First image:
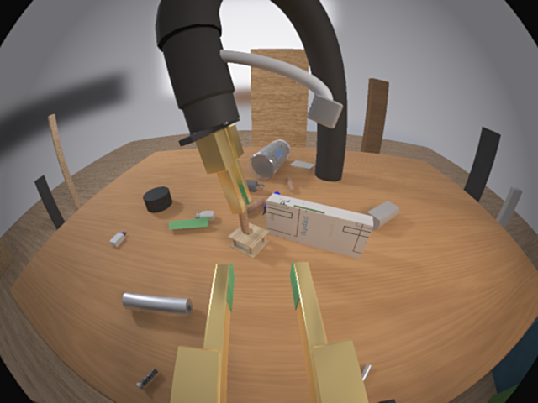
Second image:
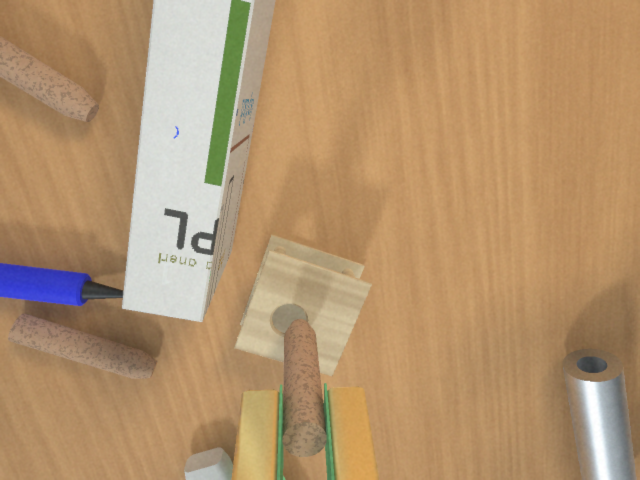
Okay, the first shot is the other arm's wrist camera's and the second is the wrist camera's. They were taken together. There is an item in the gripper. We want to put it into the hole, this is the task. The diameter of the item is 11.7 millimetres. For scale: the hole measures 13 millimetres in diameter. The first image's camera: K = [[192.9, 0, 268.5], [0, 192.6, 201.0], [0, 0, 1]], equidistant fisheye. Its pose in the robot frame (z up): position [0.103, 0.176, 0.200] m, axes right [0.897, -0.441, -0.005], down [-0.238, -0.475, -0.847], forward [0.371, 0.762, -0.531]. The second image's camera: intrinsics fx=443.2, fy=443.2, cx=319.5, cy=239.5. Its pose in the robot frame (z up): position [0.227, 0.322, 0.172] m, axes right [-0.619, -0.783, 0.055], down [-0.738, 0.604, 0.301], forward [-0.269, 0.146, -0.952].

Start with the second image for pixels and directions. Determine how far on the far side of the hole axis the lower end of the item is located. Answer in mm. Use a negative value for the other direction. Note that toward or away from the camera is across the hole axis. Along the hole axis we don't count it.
3
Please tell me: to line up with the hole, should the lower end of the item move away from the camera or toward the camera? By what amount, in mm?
Toward, 3 mm
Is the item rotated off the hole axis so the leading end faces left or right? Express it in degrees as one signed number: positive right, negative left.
-1
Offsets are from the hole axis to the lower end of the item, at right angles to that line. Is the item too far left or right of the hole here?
right
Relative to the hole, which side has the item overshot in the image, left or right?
Right
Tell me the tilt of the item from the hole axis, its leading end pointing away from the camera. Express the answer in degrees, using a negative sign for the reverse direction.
-2
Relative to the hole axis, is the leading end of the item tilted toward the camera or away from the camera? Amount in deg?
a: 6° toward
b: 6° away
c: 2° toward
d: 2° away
c
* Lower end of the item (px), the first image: [245, 232]
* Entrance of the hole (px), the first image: [248, 231]
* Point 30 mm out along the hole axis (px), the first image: [247, 214]
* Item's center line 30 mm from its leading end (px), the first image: [243, 215]
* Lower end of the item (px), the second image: [299, 327]
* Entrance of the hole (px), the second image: [289, 320]
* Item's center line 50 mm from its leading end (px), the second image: [304, 423]
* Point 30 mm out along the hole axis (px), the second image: [287, 365]
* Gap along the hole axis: 0 mm
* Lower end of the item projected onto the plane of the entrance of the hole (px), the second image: [299, 326]
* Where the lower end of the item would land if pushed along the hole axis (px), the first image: [245, 232]
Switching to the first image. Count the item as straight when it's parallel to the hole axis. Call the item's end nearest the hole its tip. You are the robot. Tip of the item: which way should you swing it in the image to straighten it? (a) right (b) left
b
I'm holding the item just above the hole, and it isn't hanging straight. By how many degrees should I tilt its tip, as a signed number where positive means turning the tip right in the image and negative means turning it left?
-3°
